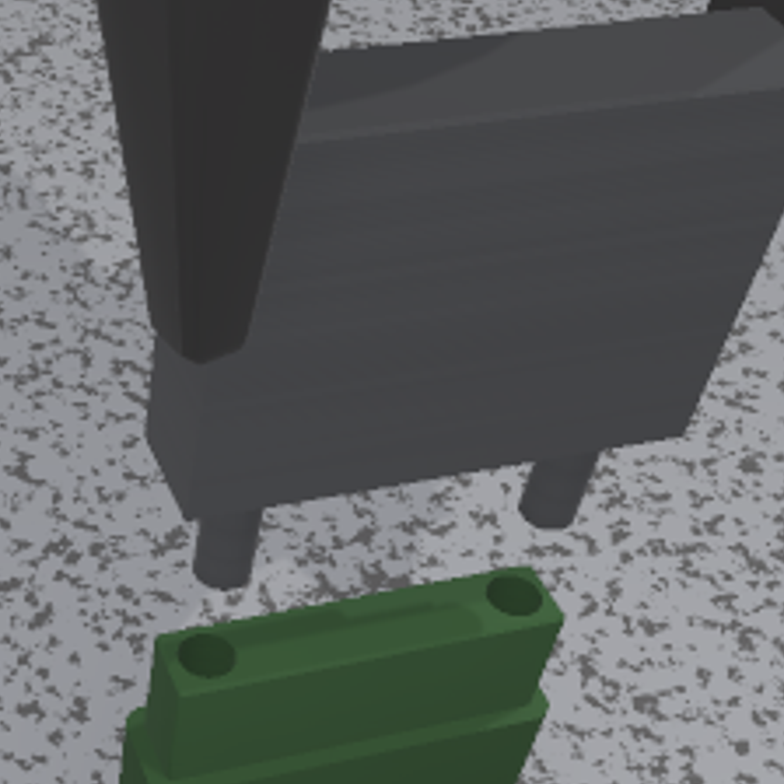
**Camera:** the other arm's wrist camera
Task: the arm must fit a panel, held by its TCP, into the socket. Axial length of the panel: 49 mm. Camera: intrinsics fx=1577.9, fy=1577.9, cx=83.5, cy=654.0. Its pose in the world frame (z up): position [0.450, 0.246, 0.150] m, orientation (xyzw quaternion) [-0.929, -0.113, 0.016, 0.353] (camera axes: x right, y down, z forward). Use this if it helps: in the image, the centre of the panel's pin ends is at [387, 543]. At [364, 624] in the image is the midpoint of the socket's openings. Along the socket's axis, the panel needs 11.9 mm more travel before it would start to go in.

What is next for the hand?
It's lined up and straight, so slide it straight in.
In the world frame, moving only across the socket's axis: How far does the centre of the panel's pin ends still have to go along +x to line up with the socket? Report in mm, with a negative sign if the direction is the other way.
-0.1
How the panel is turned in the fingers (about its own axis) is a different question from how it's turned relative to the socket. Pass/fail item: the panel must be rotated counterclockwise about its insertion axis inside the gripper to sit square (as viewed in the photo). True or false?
True
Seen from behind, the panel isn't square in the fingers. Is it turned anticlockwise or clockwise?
clockwise
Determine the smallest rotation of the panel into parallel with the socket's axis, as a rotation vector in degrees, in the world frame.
[0, 0, 0]
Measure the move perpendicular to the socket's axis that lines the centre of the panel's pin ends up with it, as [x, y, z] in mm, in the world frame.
[-0.1, 0.1, 0.0]
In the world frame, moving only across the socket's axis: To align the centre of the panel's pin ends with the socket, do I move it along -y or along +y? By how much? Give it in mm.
0.1 mm +y
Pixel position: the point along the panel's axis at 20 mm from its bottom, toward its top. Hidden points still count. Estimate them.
[432, 382]
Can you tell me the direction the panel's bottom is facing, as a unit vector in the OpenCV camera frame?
[-0.06, 0.66, 0.75]
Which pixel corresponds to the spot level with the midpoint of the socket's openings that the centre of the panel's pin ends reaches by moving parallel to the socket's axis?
[364, 625]
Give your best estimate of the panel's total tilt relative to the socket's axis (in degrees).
0
